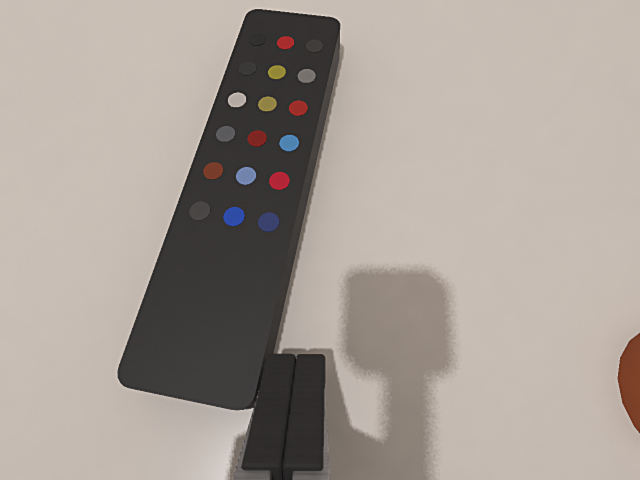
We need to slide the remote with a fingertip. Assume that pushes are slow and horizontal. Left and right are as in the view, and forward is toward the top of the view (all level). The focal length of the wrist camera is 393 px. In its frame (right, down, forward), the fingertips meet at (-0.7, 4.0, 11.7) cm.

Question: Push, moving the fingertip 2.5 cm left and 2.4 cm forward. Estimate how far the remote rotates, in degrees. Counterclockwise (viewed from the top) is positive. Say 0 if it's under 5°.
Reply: -17
